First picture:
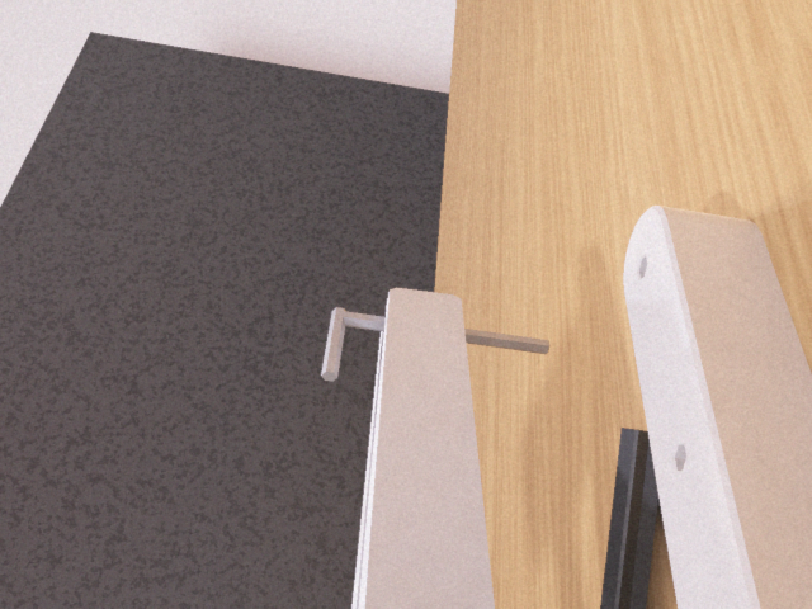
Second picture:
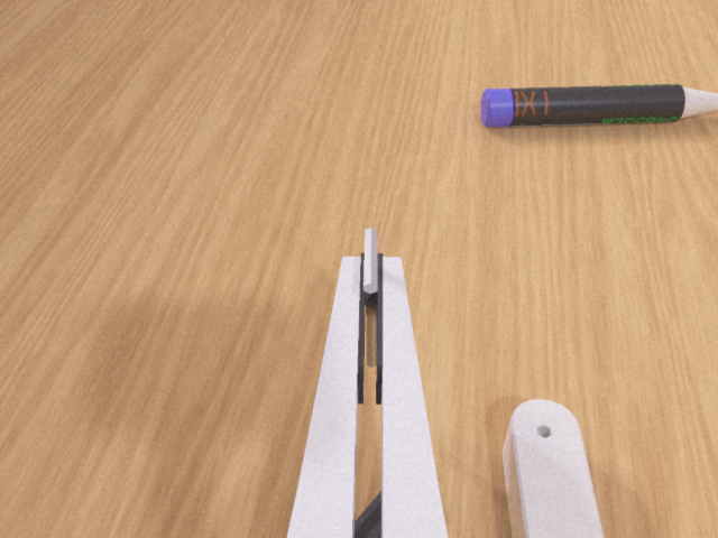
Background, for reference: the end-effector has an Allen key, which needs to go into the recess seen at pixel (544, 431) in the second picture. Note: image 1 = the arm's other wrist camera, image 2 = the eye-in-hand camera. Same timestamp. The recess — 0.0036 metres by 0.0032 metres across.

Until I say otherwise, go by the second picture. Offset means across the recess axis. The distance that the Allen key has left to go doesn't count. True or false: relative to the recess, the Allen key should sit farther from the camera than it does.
False

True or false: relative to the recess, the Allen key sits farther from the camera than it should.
True

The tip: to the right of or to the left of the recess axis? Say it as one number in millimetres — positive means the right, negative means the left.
-43.3

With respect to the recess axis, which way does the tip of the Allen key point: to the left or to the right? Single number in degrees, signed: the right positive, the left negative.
+1
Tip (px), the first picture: [548, 347]
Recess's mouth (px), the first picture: [642, 267]
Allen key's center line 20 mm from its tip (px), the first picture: [450, 333]
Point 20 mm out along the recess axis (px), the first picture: [511, 246]
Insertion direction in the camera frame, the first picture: [0.99, 0.15, 0.07]
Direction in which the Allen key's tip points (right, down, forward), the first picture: [0.99, 0.14, 0.06]
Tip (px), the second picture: [372, 363]
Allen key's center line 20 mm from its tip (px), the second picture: [371, 309]
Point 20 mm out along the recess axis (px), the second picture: [561, 379]
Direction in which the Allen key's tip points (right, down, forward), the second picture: [0.02, 0.71, 0.70]
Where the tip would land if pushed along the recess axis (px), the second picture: [371, 367]
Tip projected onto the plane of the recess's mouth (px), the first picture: [555, 348]

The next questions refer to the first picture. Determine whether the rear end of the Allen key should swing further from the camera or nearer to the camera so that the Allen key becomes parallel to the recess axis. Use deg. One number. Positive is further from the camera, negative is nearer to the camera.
-1

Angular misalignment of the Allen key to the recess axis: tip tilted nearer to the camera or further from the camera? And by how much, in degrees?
Nearer, 1°

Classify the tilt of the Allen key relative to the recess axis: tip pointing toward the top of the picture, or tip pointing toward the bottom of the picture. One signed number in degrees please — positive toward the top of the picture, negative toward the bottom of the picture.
+1

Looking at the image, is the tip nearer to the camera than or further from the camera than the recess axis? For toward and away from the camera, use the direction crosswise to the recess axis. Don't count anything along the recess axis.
Further

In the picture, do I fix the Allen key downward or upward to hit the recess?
Fix it upward in the picture.

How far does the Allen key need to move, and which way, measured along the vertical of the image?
16.1 mm toward the top
